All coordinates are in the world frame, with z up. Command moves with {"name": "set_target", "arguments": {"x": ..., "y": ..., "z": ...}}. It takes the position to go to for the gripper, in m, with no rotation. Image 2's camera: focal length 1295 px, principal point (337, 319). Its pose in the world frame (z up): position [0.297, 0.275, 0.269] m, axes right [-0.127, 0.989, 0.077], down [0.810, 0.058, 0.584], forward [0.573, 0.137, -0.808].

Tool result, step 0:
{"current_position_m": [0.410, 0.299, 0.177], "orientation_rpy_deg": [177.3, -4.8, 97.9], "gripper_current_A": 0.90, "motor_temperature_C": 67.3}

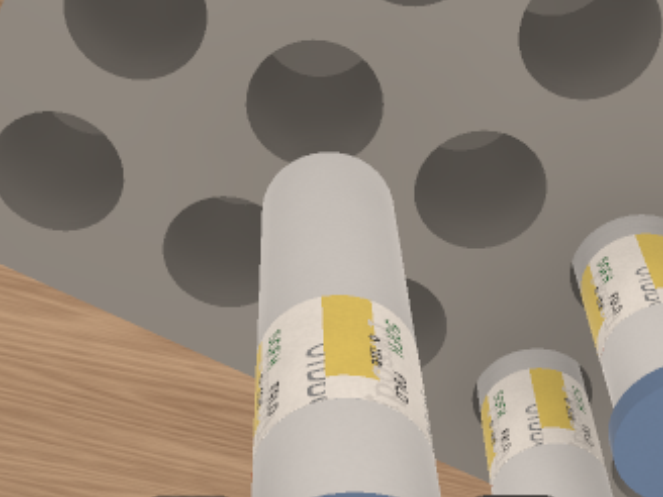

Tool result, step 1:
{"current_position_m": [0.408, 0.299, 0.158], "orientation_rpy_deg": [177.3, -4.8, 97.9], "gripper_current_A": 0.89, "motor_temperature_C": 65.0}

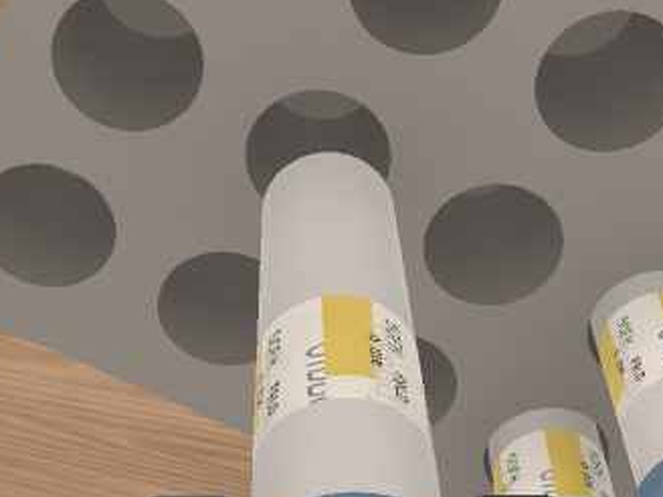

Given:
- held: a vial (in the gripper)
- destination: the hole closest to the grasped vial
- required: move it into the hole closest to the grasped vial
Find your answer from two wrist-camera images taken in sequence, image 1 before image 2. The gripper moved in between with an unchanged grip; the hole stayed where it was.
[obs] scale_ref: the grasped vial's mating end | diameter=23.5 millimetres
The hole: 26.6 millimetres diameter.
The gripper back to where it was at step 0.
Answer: {"name": "set_target", "arguments": {"x": 0.410, "y": 0.299, "z": 0.177}}
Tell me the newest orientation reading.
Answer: [177.3, -4.8, 97.9]
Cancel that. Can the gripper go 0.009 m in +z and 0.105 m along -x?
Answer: {"name": "set_target", "arguments": {"x": 0.303, "y": 0.299, "z": 0.167}}
